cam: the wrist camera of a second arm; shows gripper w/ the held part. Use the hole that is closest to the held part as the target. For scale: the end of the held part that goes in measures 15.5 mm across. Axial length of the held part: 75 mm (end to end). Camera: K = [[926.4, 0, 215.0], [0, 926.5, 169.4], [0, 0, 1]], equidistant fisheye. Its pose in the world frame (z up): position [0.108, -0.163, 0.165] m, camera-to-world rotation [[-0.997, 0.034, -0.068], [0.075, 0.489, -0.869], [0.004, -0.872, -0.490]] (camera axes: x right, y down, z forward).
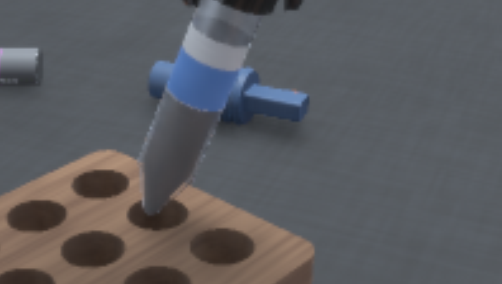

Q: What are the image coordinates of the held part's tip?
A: (149,210)
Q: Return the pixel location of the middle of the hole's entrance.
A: (157,213)
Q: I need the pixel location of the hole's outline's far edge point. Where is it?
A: (157,197)
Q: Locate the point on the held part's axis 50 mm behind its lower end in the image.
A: (214,49)
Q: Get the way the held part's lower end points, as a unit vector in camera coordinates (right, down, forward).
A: [-0.35, 0.81, 0.47]
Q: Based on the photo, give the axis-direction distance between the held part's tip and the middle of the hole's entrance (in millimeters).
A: 1 mm
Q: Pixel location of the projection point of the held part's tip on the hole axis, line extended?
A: (157,210)
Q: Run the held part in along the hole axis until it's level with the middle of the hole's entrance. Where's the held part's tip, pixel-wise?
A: (149,213)
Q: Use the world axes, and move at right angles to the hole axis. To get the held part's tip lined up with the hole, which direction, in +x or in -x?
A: -x
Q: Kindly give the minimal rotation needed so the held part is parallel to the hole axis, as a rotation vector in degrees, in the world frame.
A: [2, 20, 0]
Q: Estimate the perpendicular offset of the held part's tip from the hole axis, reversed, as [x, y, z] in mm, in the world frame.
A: [-2.2, 0.1, 0.0]
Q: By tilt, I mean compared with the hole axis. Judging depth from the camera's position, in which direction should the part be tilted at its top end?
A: Away from the camera's position
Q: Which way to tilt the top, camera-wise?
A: Away from the camera.
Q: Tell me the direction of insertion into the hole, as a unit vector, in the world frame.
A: [0.00, 0.00, -1.00]
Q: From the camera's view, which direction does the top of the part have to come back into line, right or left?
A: Left
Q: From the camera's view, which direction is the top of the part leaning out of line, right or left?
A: Right
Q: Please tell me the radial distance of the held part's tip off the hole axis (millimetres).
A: 2 mm
